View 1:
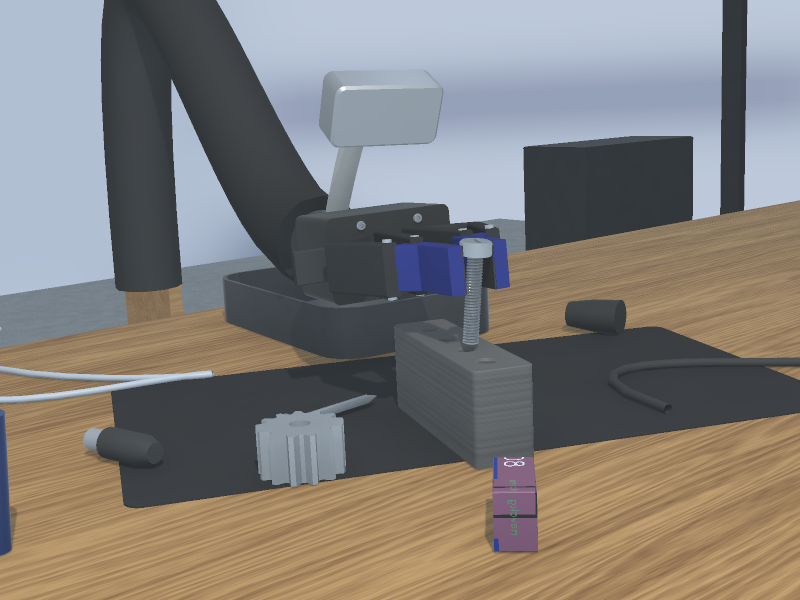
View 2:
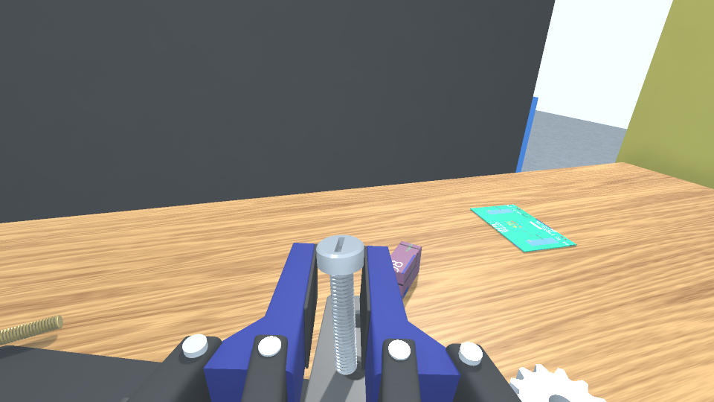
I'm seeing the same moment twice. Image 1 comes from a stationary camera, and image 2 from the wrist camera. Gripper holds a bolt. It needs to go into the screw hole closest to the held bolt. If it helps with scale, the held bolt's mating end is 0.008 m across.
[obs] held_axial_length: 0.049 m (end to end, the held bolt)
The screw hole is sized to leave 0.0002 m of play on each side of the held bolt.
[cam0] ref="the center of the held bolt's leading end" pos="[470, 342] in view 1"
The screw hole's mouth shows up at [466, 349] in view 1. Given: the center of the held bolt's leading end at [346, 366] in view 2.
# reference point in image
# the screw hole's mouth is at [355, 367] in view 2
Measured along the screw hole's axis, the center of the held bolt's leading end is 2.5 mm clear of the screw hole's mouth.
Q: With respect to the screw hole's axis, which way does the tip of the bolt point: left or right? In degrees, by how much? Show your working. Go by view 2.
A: Tip at [346, 366]
30 mm back along its center line: [342, 296]
If it were straight, that would be at [347, 301]
The difference has a component of 4.7 px left
At about 3.03 px/mm, that's 4.7 / 3.03 = 1.6 mm
Its upper end leans asin(1.6 / 30) = 3° that way, so its tip points right
So: Right, 3 deg

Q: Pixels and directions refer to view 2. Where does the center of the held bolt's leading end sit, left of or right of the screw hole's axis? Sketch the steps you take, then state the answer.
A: Tip at [346, 366], screw hole at [355, 367]
Gap along the axis ≈ 2.5 mm
Pushed straight in, it lands at [346, 371]
Its miss has a component of 8.8 px left
Scale that way ≈ 2.71 px/mm
Offset = 8.8 / 2.71 = 3.2 mm
So: Left

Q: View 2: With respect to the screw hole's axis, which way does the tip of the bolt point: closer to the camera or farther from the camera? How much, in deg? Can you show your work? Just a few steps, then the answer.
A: If it were straight, the bolt would be seen about 39° from end-on
It's seen about 44° from end-on
Its upper end leans 44 - 39 = 5° farther from the camera, so its tip points closer to the camera
So: Closer, 5 deg

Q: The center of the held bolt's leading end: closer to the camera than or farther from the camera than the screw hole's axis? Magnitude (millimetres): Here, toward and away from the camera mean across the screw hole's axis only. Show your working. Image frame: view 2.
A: View 2: tip at [346, 366], screw hole at [355, 367]
View 1: tip at [470, 342], screw hole at [466, 349]
Let g be the gap along the axis, d the offset away from view 2's camera, and s the offset to the right in view 2
s ≈ -3.2 mm
In view 2 it looks 0.3 mm out along the axis: 0.63 g + 0.78 d + 0.01 s = 0.3
In view 1 it looks 3.1 mm out along the axis: 0.97 g - 0.21 d - 0.1 s = 3.1
Solving: g = 2.5 mm, d = -1.6 mm
So: Closer, 1.6 mm
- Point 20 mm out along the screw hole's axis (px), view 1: [464, 307]
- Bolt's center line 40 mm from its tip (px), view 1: [475, 260]
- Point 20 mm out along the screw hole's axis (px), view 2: [356, 327]
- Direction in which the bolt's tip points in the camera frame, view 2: [0.03, 0.94, 0.33]
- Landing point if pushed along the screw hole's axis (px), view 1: [470, 347]

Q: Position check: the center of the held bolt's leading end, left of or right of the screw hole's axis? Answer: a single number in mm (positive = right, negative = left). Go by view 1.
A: +2.2

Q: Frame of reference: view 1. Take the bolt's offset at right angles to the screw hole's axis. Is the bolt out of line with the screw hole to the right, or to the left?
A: right
